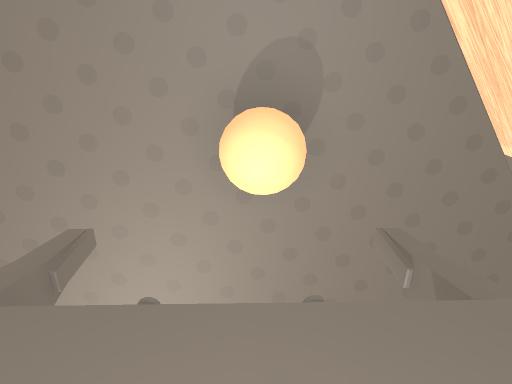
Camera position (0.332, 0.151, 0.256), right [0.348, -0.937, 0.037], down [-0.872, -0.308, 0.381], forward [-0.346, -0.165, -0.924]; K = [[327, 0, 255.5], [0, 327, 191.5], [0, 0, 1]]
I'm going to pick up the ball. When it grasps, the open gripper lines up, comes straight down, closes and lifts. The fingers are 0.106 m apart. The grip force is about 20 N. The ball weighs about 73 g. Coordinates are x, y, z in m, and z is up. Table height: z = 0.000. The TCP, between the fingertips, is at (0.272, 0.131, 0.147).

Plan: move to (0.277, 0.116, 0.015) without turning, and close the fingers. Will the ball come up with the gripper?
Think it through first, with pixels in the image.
Open fingertips: (190, 147) and (330, 148)
Their height above the table: 0.015 m
Way in: clear.
The fingers overlap it by 0.047 m from their tips.
Width at the pads: 0.061 m
Once gripped, the pads press on it head-on.
Weight: about 73 g
Center of mass: (262, 151), 0.002 m horizontally from the middle of where it's gripped
The pads can hold that.
Answer: Yes.
